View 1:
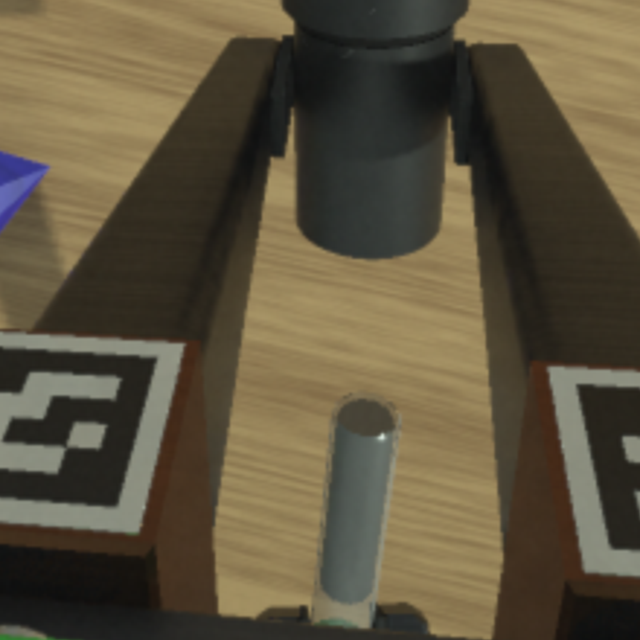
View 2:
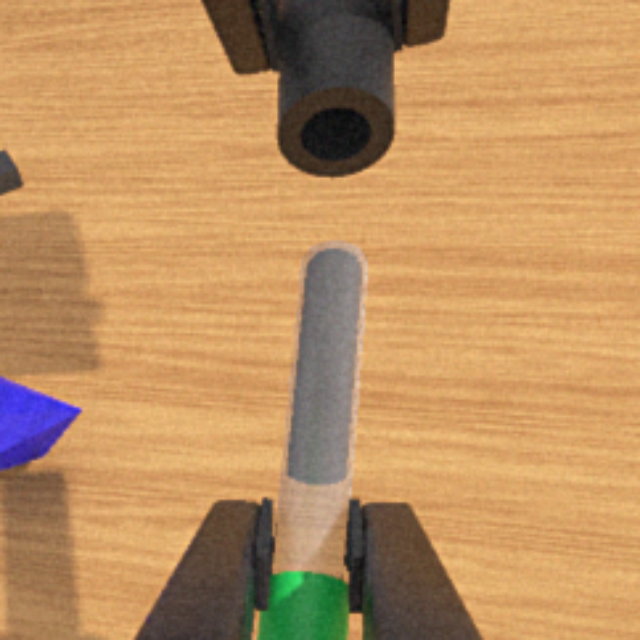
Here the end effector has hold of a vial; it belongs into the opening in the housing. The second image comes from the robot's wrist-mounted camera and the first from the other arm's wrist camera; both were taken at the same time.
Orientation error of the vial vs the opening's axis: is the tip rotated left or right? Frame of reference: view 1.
Right

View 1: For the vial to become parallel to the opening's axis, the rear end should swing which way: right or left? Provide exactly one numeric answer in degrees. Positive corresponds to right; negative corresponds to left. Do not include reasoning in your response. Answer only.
4

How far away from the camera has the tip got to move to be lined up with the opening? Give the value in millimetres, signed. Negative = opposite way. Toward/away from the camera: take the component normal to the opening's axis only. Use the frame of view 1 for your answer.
6.1
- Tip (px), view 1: (366, 413)
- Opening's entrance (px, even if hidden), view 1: (367, 216)
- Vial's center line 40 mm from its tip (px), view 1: (344, 598)
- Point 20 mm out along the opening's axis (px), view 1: (364, 331)
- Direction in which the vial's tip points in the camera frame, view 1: [0.03, -0.88, -0.47]
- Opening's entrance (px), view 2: (335, 135)
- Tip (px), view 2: (334, 260)
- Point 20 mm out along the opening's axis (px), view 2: (334, 233)
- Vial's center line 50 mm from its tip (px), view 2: (308, 565)
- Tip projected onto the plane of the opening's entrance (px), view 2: (335, 105)
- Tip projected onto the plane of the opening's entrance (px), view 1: (372, 242)
